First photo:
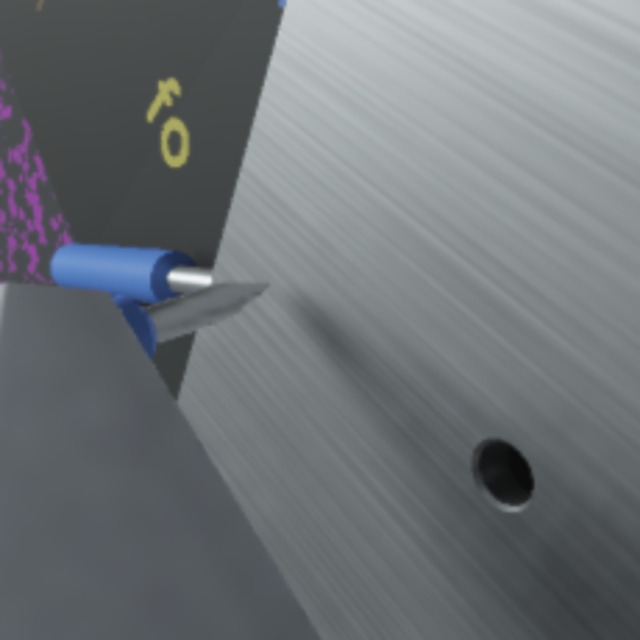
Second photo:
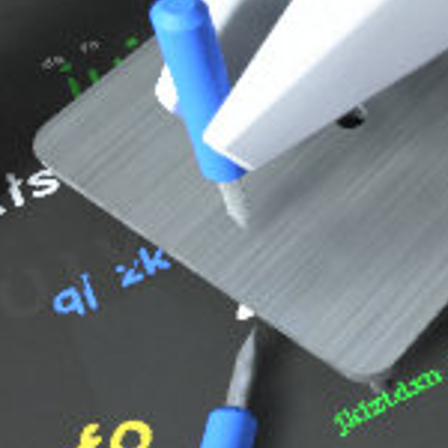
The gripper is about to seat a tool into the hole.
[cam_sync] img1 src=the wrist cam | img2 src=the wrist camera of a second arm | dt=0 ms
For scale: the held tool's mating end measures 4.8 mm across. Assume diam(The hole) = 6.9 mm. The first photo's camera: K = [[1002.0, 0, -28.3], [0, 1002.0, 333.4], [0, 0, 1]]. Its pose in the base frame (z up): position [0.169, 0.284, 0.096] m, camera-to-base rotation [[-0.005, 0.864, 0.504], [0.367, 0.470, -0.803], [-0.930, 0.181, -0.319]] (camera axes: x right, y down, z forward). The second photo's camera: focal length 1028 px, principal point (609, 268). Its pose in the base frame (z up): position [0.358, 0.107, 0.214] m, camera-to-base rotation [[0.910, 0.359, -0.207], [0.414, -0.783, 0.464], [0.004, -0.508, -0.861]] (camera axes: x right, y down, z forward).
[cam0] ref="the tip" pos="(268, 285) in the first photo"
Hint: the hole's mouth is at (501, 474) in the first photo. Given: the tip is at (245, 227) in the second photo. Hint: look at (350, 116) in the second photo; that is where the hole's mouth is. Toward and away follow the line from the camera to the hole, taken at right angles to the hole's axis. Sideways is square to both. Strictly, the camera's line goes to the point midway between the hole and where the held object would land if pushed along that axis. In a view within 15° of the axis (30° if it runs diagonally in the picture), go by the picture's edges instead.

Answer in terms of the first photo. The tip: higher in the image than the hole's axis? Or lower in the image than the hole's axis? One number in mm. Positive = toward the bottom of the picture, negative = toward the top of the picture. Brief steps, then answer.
Tip at (268, 285), hole at (501, 474)
Gap along the axis ≈ 1.7 mm
Pushed straight in, it lands at (278, 283)
Its miss has a component of 235.0 px toward the top of the picture
Scale that way ≈ 8.5 px/mm
Offset = 235.0 / 8.5 = 27.6 mm
Answer: -27.6
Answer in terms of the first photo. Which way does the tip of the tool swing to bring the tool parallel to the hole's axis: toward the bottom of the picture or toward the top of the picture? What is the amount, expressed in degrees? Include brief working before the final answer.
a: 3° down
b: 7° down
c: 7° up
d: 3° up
Tip at (268, 285)
10 mm back along its center line: (208, 305)
If it were straight, that would be at (204, 297)
The difference has a component of 9.2 px toward the bottom of the picture
At about 7.69 px/mm, that's 9.2 / 7.69 = 1.2 mm
Its rear end leans asin(1.2 / 10) = 7° that way, so its tip points toward the top of the picture
Answer: b
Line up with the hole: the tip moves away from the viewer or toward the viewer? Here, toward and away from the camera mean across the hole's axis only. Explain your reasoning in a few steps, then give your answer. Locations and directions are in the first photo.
The first photo: tip at (268, 285), hole at (501, 474)
The second photo: tip at (245, 227), hole at (350, 116)
Let g be the gap along the axis, d the offset away from the first photo's camera, and s the offset downward in the first photo
s ≈ -27.7 mm
In the first photo it looks 16.9 mm out along the axis: 0.72 g + 0.68 d + 0.11 s = 16.9
In the second photo it looks -17.4 mm out along the axis: 0.66 g - 0.75 d - 0.08 s = -17.4
Solving: g = 1.6 mm, d = 27.6 mm
Answer: Toward
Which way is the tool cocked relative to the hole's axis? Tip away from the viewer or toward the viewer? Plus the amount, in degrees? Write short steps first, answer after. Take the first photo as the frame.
If it were straight, the tool would be seen about 55° from end-on
It's seen about 52° from end-on
Its rear end leans 55 - 52 = 3° toward the viewer, so its tip points away from the viewer
Answer: Away, 3°
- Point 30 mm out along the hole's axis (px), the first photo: (260, 546)
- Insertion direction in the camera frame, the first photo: [0.93, -0.18, 0.32]
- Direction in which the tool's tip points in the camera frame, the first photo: [0.88, -0.29, 0.37]
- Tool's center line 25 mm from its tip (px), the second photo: (223, 155)
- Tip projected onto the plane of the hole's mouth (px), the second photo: (247, 231)
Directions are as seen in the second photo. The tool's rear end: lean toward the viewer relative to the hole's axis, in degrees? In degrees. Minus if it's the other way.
-1
